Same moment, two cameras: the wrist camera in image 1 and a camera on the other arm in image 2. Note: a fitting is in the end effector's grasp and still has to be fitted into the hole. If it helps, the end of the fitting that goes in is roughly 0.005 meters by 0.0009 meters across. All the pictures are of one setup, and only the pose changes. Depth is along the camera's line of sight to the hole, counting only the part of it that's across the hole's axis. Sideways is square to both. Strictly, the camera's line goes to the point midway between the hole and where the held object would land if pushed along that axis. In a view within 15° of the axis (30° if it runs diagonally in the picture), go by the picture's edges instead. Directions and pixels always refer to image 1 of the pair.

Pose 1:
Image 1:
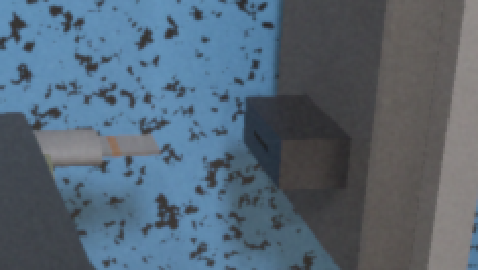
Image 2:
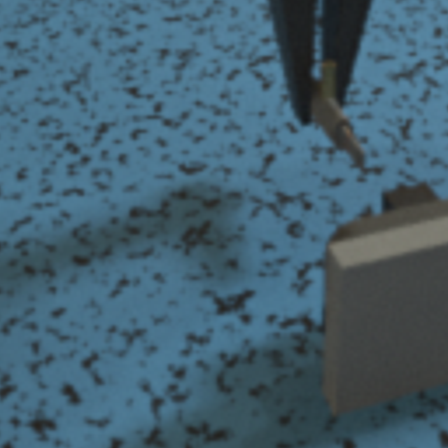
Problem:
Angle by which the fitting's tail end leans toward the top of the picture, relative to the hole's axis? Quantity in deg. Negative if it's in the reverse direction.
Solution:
0

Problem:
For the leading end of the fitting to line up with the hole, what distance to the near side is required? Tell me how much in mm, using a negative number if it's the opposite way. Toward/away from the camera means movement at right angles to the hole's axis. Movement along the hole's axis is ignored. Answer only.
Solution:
0
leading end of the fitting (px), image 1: (156, 144)
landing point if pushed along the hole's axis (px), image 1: (261, 141)

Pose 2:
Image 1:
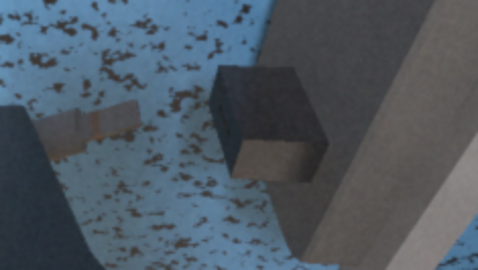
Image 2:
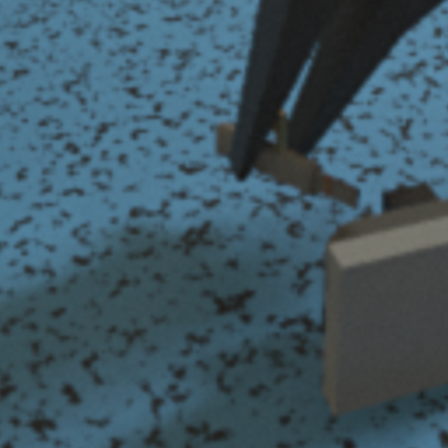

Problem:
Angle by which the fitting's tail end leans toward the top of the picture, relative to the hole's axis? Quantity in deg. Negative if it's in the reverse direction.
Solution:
-17

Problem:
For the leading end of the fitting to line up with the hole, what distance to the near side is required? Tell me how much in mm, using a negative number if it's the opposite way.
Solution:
+5
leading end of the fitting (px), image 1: (139, 112)
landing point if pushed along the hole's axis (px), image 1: (213, 115)

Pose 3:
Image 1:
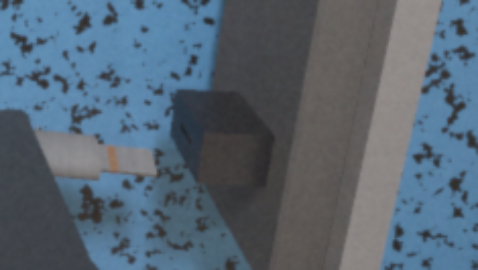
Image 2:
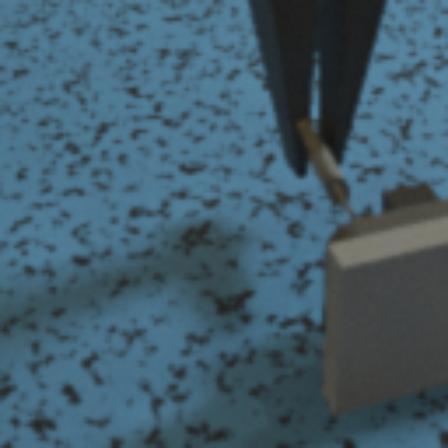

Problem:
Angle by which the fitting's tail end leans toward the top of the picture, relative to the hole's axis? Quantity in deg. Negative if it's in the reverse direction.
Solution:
+3

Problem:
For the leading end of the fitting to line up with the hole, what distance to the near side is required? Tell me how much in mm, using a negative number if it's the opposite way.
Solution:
+7
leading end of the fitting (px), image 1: (153, 163)
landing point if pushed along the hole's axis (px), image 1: (174, 164)
